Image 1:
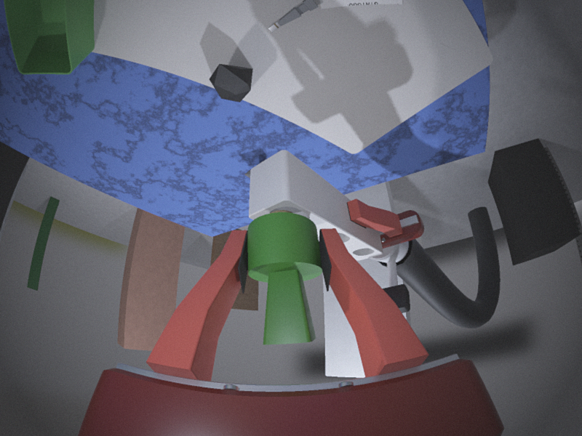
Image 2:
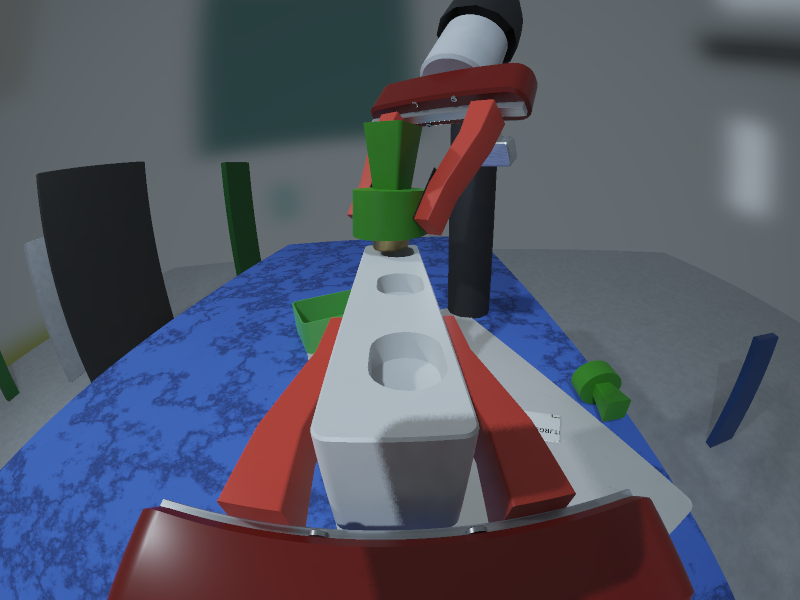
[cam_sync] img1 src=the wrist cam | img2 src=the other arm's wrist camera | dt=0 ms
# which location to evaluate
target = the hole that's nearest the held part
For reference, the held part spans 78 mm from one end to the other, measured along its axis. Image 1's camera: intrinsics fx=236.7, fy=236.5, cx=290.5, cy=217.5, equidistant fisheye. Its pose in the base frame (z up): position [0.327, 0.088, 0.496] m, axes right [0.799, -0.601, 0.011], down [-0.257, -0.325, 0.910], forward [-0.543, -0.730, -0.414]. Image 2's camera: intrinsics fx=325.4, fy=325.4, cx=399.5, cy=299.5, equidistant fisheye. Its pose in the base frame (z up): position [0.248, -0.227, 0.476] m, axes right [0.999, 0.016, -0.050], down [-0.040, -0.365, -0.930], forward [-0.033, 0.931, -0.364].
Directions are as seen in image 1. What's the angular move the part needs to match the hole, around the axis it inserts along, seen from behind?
29 degrees counterclockwise
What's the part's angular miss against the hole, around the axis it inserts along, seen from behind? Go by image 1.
29 degrees clockwise
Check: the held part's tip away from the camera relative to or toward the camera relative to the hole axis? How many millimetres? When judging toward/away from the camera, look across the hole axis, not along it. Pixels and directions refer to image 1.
Toward, 0.4 mm
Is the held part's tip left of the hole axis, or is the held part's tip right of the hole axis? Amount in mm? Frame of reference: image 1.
Left, 5.3 mm
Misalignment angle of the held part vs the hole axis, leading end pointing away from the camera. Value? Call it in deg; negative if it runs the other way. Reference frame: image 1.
+1
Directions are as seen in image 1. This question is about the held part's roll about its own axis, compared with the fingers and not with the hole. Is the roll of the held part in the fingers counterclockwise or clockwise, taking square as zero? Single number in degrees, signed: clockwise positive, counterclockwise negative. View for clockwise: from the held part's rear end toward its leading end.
-12
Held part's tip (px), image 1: [282, 219]
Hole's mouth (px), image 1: [290, 216]
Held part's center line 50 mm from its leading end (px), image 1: [287, 295]
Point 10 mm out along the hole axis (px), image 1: [290, 230]
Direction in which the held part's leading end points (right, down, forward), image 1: [-0.08, -0.89, 0.44]
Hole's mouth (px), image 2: [397, 251]
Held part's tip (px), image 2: [391, 247]
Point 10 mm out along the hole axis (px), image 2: [397, 235]
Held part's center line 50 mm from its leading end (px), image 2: [392, 168]
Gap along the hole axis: 2.0 mm
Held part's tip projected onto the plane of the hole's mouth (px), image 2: [391, 250]
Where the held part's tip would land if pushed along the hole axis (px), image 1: [282, 216]
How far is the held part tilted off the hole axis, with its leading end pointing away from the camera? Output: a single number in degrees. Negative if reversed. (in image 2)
+1
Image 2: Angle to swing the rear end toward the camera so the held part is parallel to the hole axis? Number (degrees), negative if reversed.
-1
